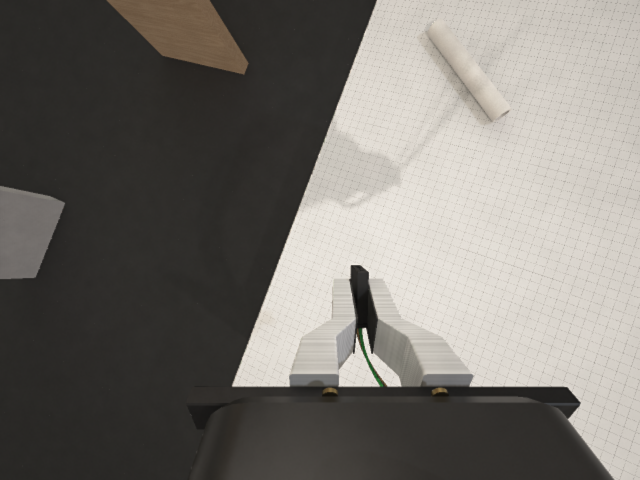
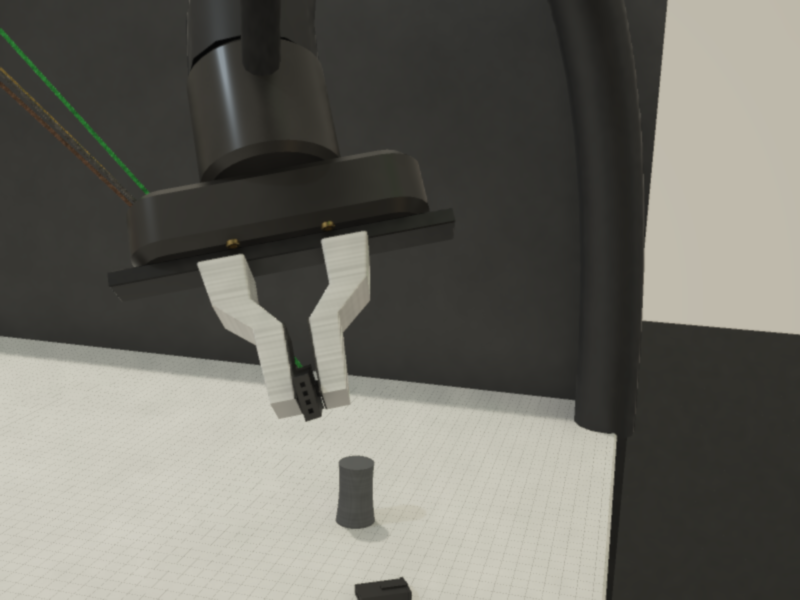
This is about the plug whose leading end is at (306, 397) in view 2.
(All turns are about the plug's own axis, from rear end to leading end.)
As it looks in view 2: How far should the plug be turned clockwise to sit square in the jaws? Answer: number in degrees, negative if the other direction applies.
6
